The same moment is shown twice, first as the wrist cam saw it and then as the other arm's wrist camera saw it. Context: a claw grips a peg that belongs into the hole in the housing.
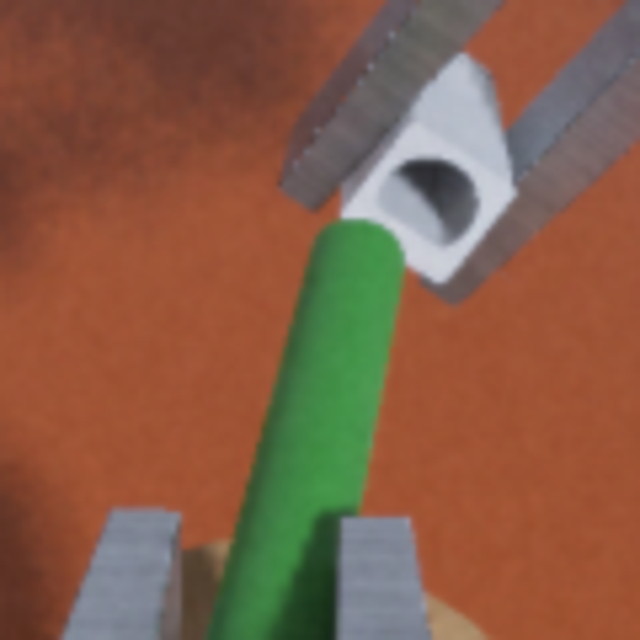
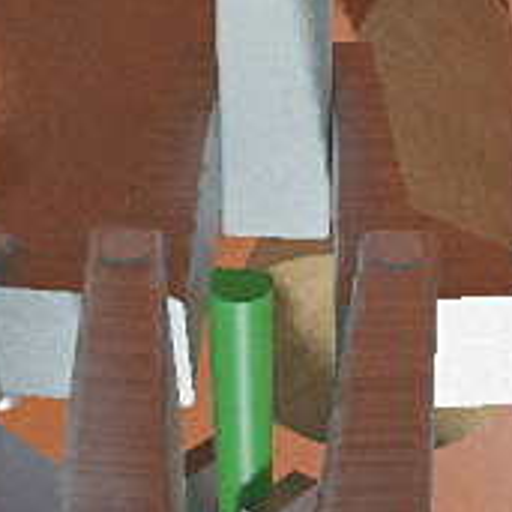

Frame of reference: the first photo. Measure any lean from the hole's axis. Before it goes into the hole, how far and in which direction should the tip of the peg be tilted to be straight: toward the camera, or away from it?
7° away from the camera
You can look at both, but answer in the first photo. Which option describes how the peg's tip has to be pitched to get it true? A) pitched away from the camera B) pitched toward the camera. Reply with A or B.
A
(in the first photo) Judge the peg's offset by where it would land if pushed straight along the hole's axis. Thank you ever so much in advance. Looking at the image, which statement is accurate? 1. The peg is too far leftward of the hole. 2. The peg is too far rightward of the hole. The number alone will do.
1
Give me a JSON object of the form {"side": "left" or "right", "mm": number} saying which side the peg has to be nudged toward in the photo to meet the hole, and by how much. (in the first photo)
{"side": "right", "mm": 7}
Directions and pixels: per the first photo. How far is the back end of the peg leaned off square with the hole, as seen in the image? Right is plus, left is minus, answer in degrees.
-7°
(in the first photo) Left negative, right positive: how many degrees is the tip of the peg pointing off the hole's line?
7°
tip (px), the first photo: [358, 257]
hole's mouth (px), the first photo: [427, 204]
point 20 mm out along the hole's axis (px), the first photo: [434, 295]
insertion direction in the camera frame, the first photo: [-0.02, -0.41, 0.91]
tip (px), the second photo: [239, 279]
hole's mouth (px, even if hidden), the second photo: [278, 212]
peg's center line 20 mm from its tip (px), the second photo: [241, 380]
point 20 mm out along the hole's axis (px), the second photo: [280, 341]
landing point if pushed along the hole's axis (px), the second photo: [236, 197]
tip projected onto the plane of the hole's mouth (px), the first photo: [358, 202]
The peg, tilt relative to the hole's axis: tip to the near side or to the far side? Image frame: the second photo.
near side
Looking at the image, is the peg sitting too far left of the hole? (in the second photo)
Yes
